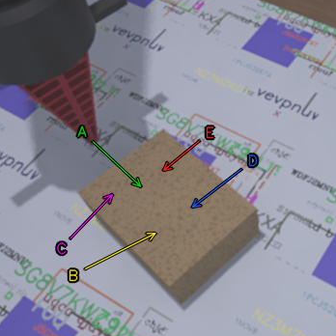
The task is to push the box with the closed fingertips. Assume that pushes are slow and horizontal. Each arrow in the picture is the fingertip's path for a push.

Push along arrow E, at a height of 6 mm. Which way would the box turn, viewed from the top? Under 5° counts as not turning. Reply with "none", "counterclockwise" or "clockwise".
counterclockwise
